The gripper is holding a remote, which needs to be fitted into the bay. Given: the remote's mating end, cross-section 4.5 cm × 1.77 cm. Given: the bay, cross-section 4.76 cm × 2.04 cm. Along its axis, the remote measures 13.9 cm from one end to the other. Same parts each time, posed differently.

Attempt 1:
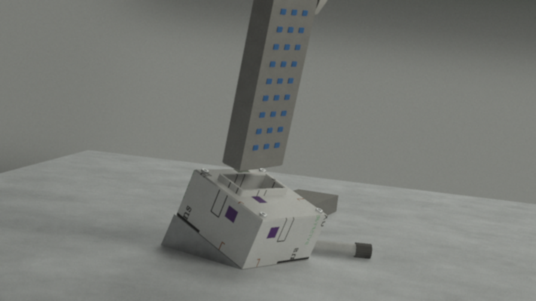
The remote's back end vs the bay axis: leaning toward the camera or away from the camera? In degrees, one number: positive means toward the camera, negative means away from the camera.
0
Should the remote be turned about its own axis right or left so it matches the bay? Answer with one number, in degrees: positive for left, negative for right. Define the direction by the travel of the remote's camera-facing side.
-1
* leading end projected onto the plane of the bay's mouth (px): (245,180)
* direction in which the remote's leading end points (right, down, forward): [-0.20, 0.94, 0.28]
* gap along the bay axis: 13.2 mm

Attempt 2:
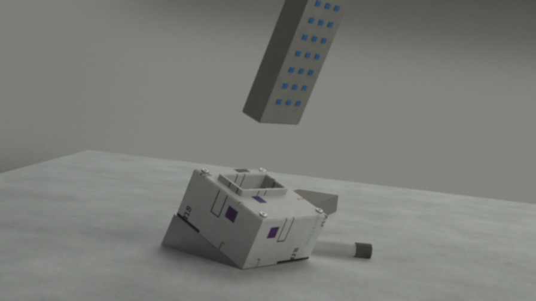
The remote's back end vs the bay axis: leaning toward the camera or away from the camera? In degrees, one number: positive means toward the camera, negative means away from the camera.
-1
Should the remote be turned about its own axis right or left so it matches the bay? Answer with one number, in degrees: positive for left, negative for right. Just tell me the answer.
1
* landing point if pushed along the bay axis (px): (245,178)
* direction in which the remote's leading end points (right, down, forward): [-0.36, 0.89, 0.28]
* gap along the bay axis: 48.5 mm

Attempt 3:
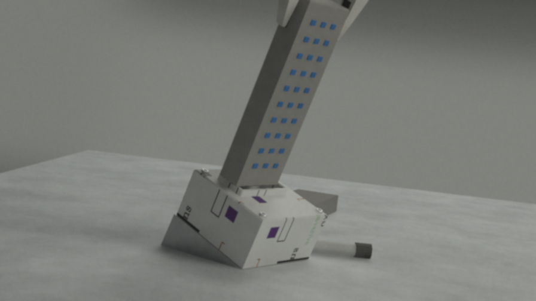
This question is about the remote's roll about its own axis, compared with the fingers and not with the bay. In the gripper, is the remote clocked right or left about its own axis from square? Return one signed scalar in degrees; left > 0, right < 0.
-8
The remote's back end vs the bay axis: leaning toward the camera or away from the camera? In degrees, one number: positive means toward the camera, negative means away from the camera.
0
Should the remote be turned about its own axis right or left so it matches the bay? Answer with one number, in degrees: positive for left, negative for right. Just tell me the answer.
-1
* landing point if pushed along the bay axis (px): (248,181)
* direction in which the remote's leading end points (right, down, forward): [-0.36, 0.89, 0.29]
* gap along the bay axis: 0.4 mm

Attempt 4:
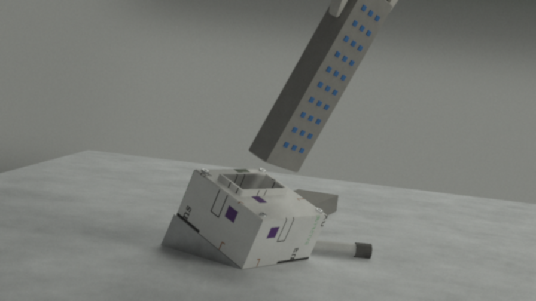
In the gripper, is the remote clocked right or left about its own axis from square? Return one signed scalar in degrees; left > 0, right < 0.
0
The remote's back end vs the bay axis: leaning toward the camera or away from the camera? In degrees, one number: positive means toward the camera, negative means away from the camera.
-10
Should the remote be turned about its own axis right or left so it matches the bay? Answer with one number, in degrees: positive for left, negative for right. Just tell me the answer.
2
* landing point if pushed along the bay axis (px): (262,186)
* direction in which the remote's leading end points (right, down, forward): [-0.49, 0.86, 0.12]
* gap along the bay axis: 20.3 mm

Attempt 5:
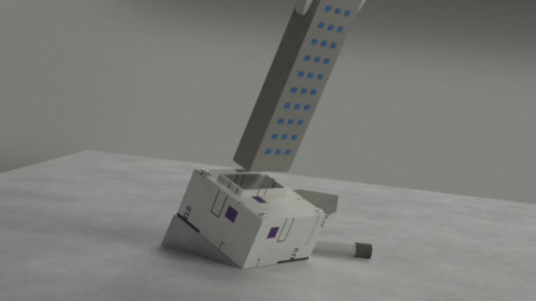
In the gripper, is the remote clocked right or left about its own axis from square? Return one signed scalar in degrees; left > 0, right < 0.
0
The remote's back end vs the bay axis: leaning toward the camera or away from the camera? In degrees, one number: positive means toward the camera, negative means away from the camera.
0
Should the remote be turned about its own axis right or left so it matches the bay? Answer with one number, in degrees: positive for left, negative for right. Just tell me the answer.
0
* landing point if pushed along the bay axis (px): (254,181)
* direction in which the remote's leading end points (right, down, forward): [-0.37, 0.88, 0.29]
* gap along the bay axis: 12.2 mm

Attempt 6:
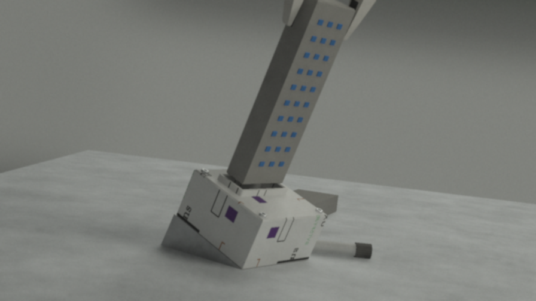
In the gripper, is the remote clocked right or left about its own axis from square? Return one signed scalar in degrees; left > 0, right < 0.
-11
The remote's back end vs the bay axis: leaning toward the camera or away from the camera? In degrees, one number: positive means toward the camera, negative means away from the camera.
0
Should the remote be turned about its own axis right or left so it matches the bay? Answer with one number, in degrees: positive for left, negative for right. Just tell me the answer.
0
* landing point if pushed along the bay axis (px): (253,180)
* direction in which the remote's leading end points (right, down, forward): [-0.37, 0.89, 0.28]
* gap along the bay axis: 1.5 mm

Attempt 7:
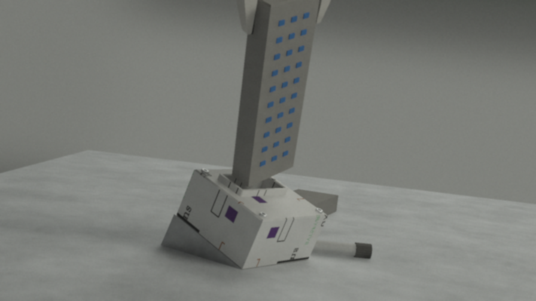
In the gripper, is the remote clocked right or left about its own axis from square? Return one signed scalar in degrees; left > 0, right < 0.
-12
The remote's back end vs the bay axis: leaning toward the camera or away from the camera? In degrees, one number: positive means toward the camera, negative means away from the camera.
17
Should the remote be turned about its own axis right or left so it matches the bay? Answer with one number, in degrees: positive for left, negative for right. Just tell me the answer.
0
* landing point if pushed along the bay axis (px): (258,182)
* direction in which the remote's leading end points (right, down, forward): [-0.11, 0.83, 0.54]
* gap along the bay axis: 8.5 mm

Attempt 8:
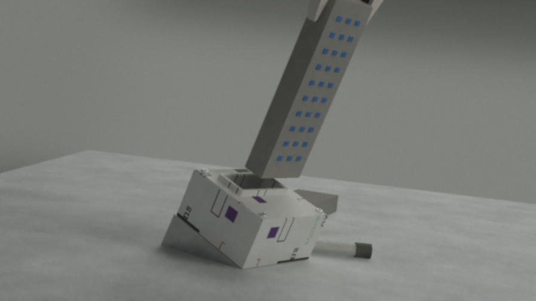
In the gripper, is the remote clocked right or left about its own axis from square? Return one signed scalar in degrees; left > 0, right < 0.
0
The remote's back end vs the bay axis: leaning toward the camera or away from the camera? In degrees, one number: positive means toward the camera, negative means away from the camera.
0
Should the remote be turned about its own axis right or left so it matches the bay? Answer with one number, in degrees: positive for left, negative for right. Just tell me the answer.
0
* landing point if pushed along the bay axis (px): (268,181)
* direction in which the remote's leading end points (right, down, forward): [-0.37, 0.88, 0.29]
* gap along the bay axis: 7.0 mm
